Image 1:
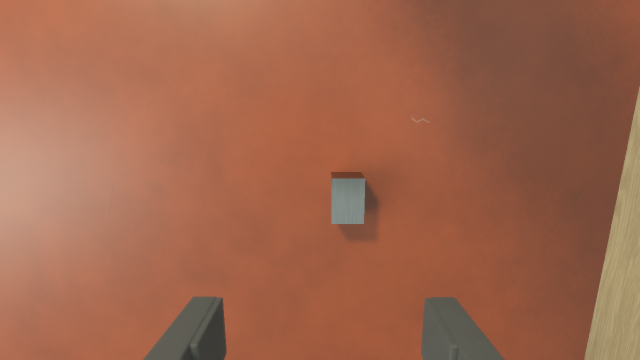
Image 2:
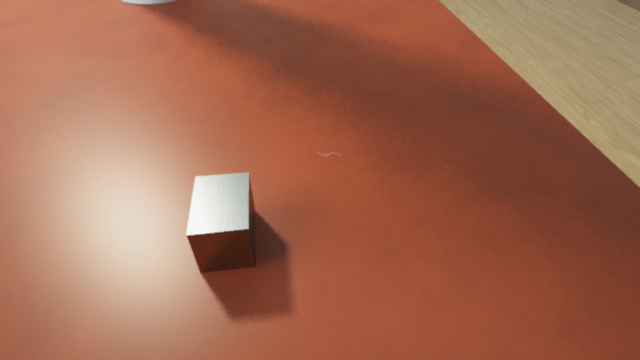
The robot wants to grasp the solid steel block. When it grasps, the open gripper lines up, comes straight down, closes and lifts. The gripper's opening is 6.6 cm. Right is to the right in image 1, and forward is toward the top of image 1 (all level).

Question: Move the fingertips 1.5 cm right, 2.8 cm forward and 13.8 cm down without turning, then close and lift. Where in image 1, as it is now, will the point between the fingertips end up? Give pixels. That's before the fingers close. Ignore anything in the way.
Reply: [344, 169]

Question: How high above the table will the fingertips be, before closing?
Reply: 1.4 cm

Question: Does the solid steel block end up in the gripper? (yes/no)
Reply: yes
